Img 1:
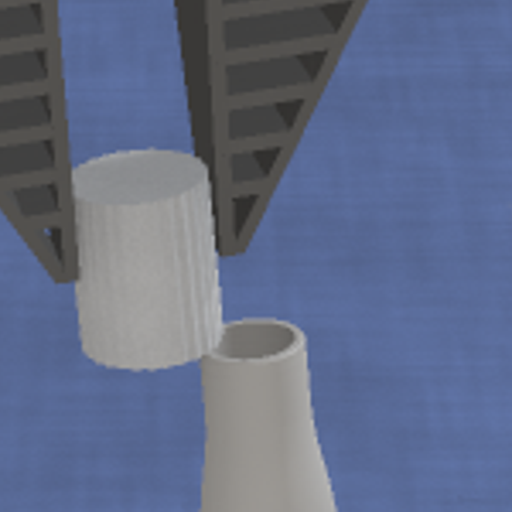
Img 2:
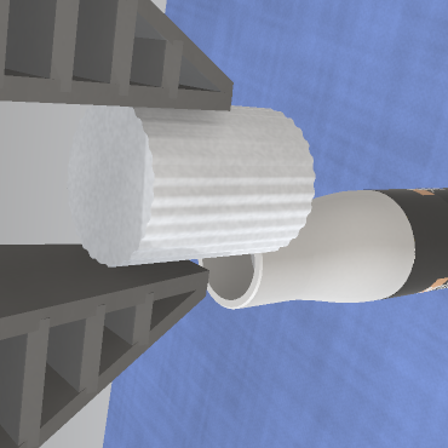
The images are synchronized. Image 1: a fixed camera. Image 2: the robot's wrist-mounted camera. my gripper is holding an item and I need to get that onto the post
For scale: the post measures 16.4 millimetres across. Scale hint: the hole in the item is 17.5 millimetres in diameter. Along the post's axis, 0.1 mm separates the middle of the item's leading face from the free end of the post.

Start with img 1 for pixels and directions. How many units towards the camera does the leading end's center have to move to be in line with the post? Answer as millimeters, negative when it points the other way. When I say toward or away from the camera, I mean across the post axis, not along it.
3.6

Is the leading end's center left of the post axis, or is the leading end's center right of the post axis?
Left

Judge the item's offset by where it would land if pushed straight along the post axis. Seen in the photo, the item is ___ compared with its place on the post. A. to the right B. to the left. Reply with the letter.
B
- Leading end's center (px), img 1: (152, 339)
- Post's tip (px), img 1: (251, 340)
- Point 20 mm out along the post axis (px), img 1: (240, 220)
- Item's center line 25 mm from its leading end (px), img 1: (136, 190)
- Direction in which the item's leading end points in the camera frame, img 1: [0.12, 0.91, 0.40]
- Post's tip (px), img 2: (227, 258)
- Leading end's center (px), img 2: (262, 180)
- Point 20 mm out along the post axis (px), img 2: (121, 269)
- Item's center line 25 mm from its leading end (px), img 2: (121, 181)
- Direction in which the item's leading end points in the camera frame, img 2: [0.77, -0.01, 0.64]
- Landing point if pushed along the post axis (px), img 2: (263, 180)
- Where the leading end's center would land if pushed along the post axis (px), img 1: (152, 340)
